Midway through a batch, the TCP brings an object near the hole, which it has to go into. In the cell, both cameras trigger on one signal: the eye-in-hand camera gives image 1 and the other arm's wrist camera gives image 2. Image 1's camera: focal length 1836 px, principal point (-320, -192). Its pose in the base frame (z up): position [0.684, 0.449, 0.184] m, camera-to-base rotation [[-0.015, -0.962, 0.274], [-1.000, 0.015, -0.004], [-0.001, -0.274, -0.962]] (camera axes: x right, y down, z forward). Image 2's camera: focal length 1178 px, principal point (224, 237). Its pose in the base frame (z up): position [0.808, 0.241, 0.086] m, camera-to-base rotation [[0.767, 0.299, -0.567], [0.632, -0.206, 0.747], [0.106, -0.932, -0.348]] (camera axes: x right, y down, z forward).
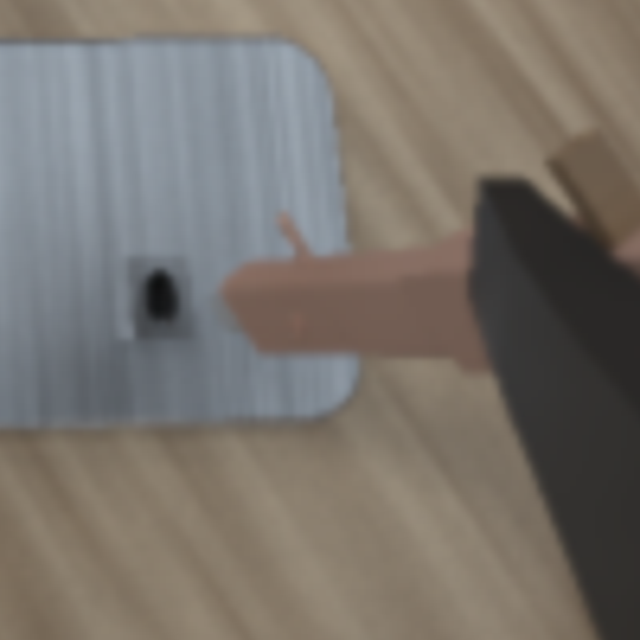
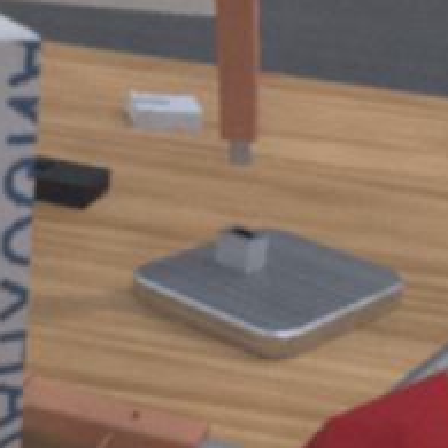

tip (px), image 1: (225, 309)
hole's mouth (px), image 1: (161, 296)
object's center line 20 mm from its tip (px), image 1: (360, 304)
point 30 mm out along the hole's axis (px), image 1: (262, 289)
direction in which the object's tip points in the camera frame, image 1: [-0.21, 0.27, 0.94]
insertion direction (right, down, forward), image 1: [0.00, 0.27, 0.96]
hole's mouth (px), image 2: (243, 233)
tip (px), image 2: (240, 162)
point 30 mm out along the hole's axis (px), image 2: (262, 74)
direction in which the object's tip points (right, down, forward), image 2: [0.03, 0.86, 0.50]
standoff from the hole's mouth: 13.6 mm
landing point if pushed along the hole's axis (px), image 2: (232, 232)
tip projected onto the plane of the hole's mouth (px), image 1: (182, 310)
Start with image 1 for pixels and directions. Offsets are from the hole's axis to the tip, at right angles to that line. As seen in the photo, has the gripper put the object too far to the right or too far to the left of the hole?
It has put it too far to the right.
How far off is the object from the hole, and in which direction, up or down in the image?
1.2 mm down
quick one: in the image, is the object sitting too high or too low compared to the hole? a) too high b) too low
b
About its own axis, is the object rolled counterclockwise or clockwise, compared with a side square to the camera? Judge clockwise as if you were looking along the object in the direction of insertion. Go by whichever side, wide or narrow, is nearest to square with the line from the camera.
counterclockwise
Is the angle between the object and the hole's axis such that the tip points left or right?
left
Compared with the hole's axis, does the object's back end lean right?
yes
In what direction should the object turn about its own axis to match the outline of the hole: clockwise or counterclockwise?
clockwise
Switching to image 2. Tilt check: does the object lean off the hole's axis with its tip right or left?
right
